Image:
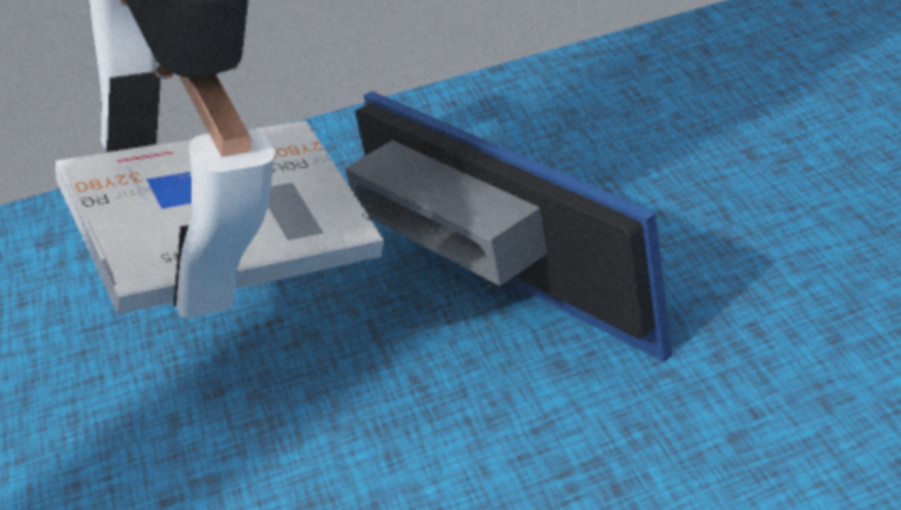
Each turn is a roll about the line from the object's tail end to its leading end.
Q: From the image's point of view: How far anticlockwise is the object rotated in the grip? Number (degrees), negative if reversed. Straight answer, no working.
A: 4

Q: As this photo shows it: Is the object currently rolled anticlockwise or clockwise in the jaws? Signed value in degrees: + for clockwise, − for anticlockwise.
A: -4

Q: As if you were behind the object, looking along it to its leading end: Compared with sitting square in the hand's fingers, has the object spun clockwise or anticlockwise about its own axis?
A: anticlockwise
